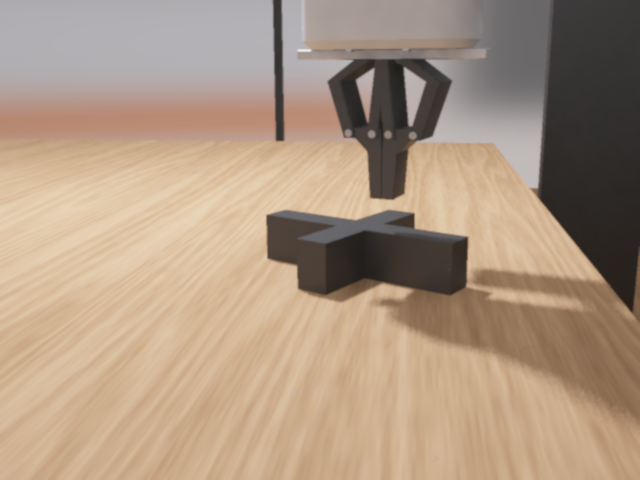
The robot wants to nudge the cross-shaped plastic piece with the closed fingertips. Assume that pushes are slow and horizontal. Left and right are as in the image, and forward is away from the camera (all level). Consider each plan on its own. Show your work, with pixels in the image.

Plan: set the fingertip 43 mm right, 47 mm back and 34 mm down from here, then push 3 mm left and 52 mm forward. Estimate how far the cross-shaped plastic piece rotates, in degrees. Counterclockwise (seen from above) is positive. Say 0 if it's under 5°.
Center of mass: (360, 248)
Path: (470, 269) to (449, 246)
Looking along the push, its line passes 54 mm right of the center of mass.
Pushing on the right turns it counterclockwise.
Answer: 22

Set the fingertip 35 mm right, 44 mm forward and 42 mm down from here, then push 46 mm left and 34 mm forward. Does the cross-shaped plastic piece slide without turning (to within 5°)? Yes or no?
Center of mass: (360, 248)
Path: (431, 243) to (362, 232)
Looking along the push, its line passes 45 mm right of the center of mass.
Pushing on the right turns it counterclockwise.
Answer: No

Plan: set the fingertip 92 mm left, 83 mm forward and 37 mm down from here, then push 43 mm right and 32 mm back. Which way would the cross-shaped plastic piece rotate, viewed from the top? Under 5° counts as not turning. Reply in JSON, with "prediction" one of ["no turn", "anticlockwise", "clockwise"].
Center of mass: (360, 248)
Path: (251, 226) to (309, 236)
The line of the push goes through the center of mass.
That leaves almost no lever to turn it.
Answer: {"prediction": "no turn"}

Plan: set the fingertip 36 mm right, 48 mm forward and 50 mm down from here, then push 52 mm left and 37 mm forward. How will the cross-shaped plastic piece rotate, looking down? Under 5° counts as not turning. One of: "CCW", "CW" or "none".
Center of mass: (360, 248)
Path: (431, 253) to (355, 240)
Looking along the push, its line passes 48 mm right of the center of mass.
Pushing on the right turns it counterclockwise.
Answer: CCW

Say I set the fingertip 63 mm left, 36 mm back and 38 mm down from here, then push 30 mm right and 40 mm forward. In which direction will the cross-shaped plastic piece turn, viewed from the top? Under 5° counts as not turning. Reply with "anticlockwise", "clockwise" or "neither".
Center of mass: (360, 248)
Path: (284, 273) to (333, 254)
Looking along the push, its line passes 1 mm left of the center of mass.
That leaves almost no lever to turn it.
Answer: neither

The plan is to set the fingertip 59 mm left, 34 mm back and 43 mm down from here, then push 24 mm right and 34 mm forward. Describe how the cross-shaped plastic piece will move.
Center of mass: (360, 248)
Path: (290, 280) to (331, 263)
Looking along the push, its line passes 2 mm left of the center of mass.
That leaves almost no lever to turn it.
Answer: It slides along with almost no turn.
